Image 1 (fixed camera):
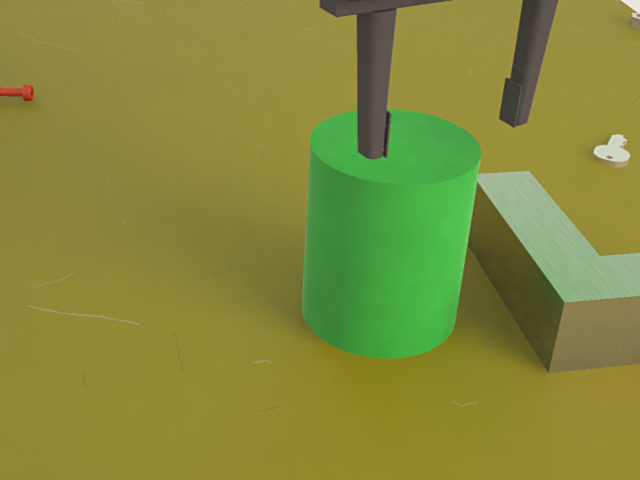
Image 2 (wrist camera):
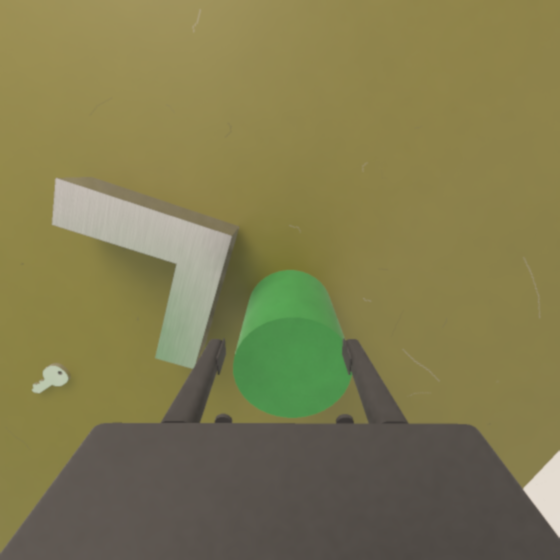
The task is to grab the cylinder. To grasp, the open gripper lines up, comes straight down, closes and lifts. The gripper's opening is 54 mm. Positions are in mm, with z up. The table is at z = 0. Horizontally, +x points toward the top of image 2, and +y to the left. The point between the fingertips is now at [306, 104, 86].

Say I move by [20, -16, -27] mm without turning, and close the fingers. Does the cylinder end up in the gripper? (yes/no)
no
